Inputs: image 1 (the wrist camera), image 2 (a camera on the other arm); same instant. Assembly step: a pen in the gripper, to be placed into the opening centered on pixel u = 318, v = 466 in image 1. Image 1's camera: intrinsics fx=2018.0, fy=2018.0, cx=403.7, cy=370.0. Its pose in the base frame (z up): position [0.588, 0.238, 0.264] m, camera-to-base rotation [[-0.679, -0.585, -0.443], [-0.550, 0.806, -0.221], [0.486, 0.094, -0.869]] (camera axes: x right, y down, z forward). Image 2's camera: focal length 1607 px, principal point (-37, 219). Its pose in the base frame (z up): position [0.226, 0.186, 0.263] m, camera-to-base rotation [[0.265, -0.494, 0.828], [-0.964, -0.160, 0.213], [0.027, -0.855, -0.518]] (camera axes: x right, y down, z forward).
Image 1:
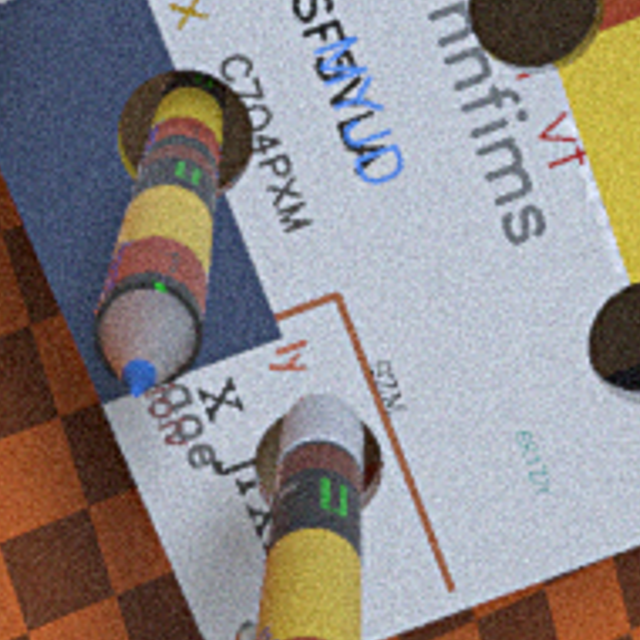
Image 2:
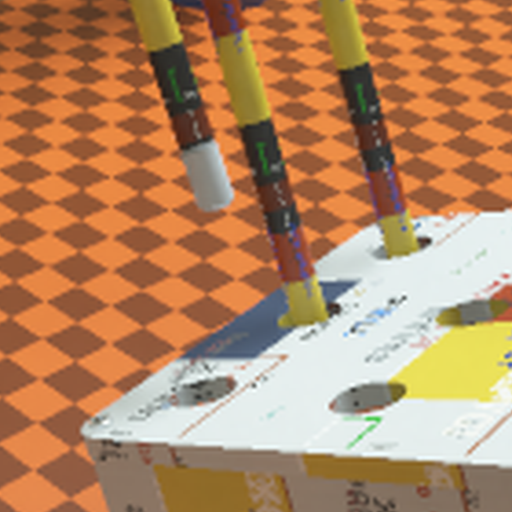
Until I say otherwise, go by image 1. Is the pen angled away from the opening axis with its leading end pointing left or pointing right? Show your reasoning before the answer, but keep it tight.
Leading end at (322, 429)
30 mm back along its center line: (314, 553)
If it were straight, that would be at (334, 549)
The difference has a component of 20.5 px left
At about 12.91 px/mm, that's 20.5 / 12.91 = 1.6 mm
Its rear end leans asin(1.6 / 30) = 3° that way, so its leading end points right
=> right
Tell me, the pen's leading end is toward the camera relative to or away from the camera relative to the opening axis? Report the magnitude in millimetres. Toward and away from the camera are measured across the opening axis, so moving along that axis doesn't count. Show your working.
Image 1: leading end at (322, 429), opening at (318, 466)
Image 2: leading end at (218, 207), opening at (202, 392)
Let g be the gap along the axis, d the offset away from image 1's camera, and s the offset to the right in image 1
s ≈ 0.7 mm
In image 1 it looks -3.4 mm out along the axis: 0.33 g + 0.94 d = -3.4
In image 2 it looks 34.5 mm out along the axis: 0.94 g - 0.18 d - 0.29 s = 34.5
Solving: g = 33.9 mm, d = -15.5 mm
=> toward, 15.5 mm
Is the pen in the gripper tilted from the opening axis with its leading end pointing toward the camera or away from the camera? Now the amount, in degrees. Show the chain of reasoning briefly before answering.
If it were straight, the pen would be seen about 18° from end-on
It's seen about 19° from end-on
Its rear end leans 19 - 18 = 1° away from the camera, so its leading end points toward the camera
=> toward, 1°
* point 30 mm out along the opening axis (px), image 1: (327, 569)
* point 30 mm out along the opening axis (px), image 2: (161, 254)
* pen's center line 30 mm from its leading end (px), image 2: (171, 65)
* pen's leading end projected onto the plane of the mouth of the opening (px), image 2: (263, 362)
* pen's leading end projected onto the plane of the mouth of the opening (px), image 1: (312, 331)
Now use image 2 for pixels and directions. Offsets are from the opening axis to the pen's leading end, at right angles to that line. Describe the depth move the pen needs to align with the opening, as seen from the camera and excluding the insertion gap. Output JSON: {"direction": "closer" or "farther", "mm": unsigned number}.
{"direction": "closer", "mm": 7.6}
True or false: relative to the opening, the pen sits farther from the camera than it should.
True
